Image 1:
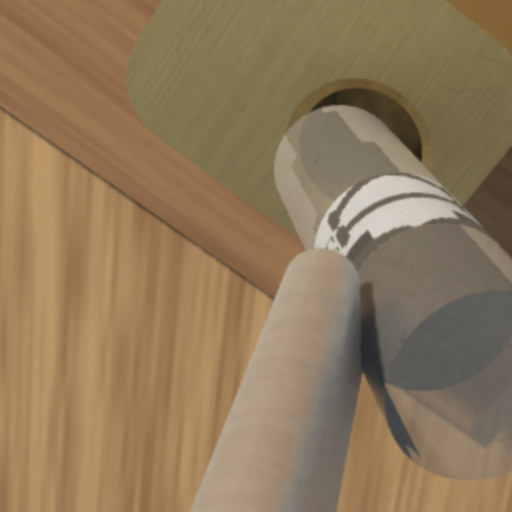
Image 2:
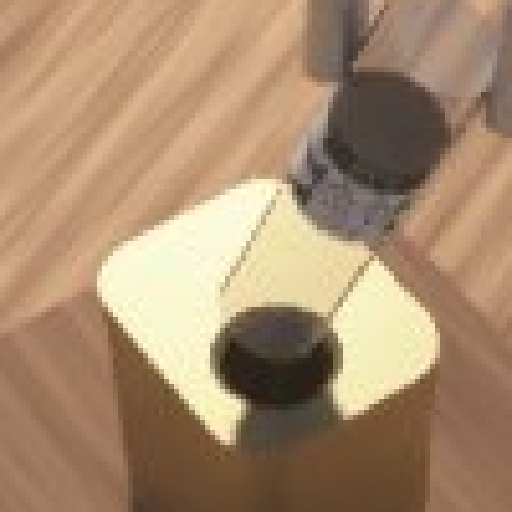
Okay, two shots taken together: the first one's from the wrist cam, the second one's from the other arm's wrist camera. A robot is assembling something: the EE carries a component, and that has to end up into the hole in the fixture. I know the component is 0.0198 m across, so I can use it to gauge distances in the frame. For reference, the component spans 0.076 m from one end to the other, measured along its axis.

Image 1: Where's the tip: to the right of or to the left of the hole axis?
Left
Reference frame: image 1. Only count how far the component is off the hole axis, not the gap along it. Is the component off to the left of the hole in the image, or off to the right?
It's off to the left.
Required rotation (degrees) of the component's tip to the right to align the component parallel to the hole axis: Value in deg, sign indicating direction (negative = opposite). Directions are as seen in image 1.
22
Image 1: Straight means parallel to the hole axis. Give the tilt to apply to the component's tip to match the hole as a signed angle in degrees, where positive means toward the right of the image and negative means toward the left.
+22°
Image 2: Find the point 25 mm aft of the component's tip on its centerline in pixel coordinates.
(317, 237)
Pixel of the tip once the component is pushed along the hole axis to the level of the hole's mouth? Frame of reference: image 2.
(269, 351)
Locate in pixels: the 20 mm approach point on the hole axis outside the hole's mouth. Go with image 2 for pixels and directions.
(273, 283)
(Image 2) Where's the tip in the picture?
(268, 314)
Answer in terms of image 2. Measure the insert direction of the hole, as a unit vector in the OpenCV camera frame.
[-0.01, 0.58, 0.82]
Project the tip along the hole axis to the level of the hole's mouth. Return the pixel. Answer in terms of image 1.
(349, 148)
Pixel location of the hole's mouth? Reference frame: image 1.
(358, 152)
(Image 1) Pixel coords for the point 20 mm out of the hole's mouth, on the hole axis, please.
(334, 190)
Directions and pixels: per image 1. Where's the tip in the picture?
(337, 166)
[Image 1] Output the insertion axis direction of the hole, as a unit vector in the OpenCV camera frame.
[0.08, -0.39, 0.92]
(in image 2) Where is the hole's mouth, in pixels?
(276, 355)
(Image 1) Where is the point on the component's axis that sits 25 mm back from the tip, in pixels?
(371, 216)
